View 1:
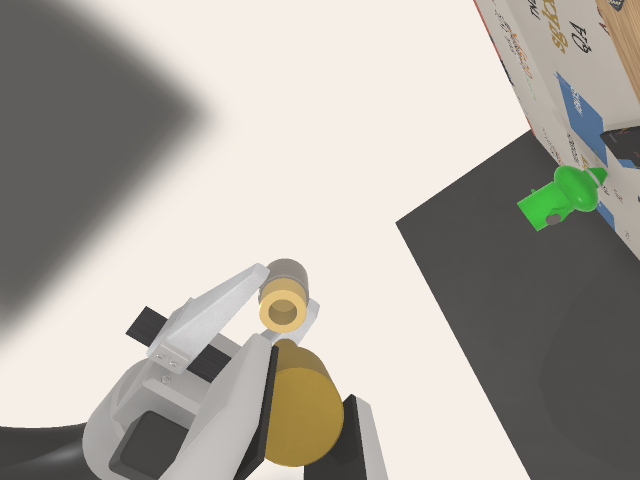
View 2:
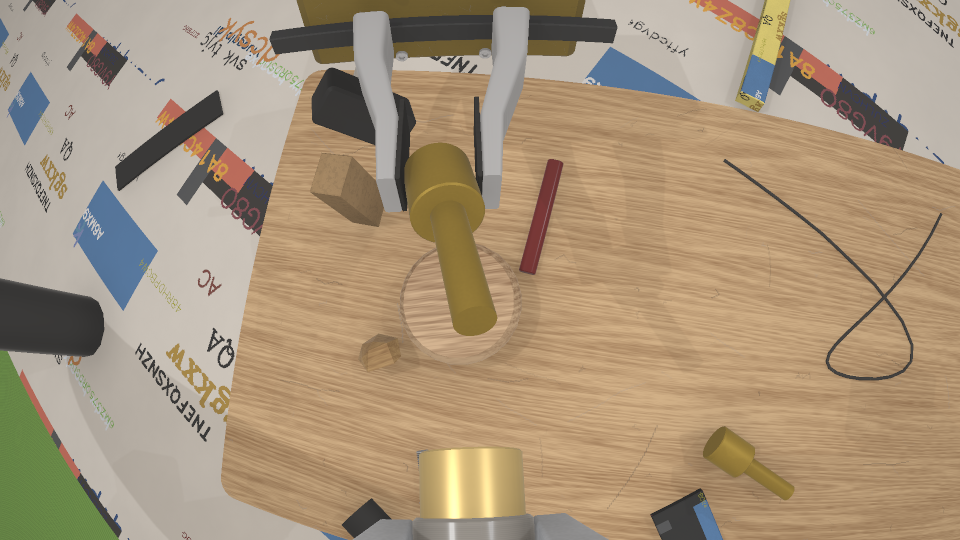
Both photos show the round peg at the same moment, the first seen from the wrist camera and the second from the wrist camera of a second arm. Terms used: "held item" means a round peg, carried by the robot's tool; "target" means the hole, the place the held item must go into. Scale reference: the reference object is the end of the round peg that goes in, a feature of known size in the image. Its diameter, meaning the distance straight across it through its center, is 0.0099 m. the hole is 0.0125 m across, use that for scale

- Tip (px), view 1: (284, 352)
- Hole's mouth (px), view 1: (282, 312)
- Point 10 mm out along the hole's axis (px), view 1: (281, 324)
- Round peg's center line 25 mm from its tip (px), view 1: (288, 371)
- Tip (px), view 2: (475, 321)
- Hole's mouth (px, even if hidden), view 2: (470, 452)
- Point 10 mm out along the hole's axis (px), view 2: (468, 404)
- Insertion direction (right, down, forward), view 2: [0.04, 0.89, -0.45]
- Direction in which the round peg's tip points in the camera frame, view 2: [0.20, 0.68, -0.70]
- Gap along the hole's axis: 28.4 mm
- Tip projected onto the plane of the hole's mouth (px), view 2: (480, 452)
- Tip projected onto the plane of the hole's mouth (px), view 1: (286, 314)
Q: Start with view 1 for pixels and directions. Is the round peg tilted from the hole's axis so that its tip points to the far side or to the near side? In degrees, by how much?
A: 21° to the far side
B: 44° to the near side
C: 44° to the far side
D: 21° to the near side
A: A
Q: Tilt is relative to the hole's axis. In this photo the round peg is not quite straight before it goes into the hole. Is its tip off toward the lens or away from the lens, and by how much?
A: Away from the lens, 21°
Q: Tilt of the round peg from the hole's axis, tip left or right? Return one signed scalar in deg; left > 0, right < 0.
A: 3
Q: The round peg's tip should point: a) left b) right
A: b
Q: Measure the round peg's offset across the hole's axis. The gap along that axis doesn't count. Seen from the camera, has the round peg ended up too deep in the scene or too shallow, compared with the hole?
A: Too deep
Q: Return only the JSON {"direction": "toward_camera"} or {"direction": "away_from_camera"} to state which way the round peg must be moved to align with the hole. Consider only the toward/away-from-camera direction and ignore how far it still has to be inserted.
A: {"direction": "toward_camera"}
